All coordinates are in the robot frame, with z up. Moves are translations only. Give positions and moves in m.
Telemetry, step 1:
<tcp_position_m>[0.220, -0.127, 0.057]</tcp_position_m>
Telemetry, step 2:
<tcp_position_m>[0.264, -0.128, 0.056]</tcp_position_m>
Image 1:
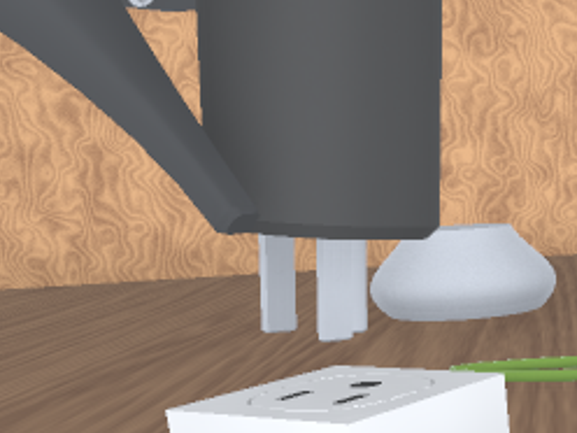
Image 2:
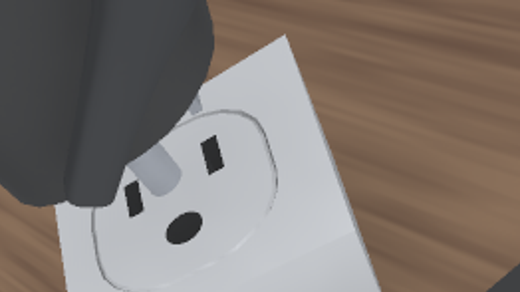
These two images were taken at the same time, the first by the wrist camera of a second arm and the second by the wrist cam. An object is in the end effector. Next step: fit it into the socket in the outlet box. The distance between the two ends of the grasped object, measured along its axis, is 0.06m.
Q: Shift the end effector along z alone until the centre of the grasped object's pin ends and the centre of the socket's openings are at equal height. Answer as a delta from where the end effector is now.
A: [0.000, 0.000, -0.010]

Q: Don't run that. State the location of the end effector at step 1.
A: [0.220, -0.127, 0.057]

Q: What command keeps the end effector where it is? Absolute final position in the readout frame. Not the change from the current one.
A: [0.264, -0.128, 0.056]
